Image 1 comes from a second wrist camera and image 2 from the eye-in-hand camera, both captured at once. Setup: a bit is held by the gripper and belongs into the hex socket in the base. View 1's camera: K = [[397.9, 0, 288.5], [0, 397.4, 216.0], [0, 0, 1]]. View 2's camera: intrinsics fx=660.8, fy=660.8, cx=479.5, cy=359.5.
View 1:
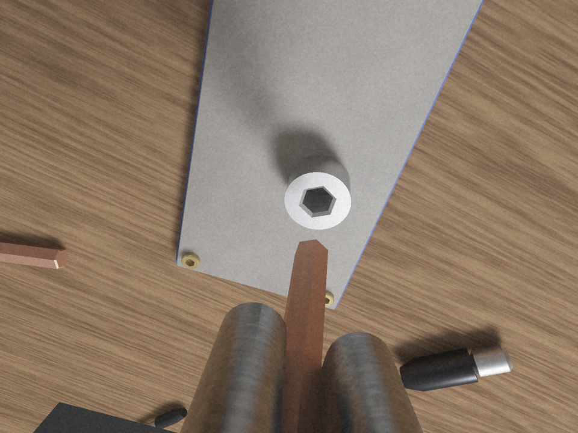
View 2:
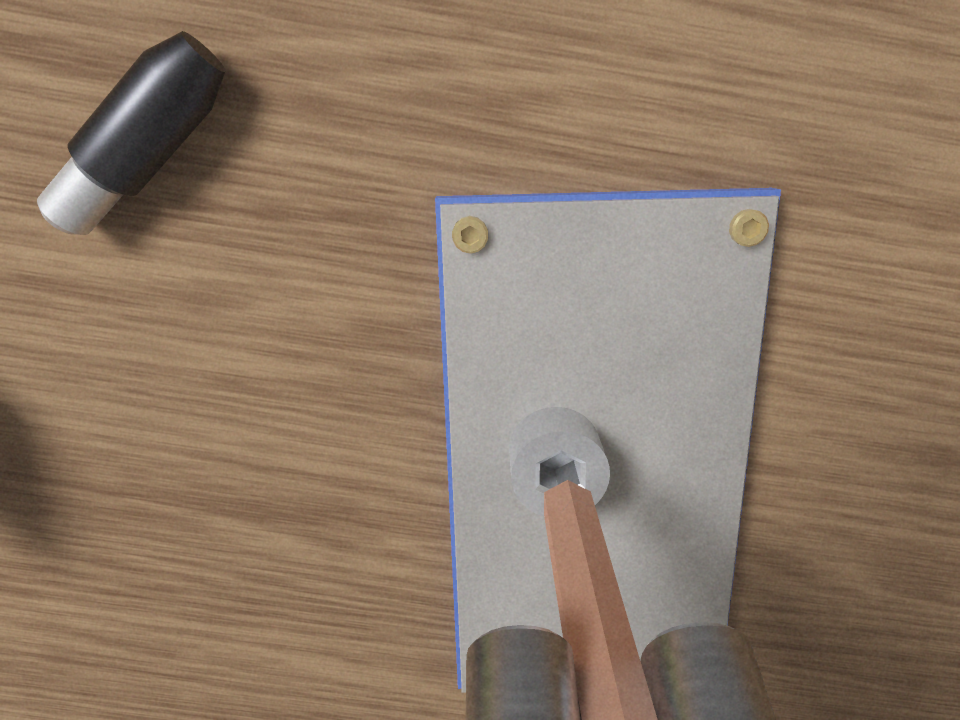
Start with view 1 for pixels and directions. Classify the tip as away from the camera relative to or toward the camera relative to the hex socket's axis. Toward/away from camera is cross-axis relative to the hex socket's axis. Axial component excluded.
away

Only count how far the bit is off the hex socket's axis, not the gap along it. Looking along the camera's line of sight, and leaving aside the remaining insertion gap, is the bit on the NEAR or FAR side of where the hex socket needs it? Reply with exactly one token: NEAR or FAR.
FAR
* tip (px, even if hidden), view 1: [311, 251]
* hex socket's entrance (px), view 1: [317, 202]
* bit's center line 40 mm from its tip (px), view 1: [295, 387]
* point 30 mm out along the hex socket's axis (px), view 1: [309, 268]
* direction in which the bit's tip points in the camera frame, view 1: [0.12, -0.54, 0.84]
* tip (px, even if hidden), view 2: [566, 501]
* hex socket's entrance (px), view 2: [560, 476]
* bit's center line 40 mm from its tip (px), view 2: [608, 691]
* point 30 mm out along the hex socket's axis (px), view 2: [581, 573]
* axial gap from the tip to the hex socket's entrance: 17.2 mm
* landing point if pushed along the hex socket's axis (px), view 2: [556, 454]
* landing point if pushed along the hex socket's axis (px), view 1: [315, 216]
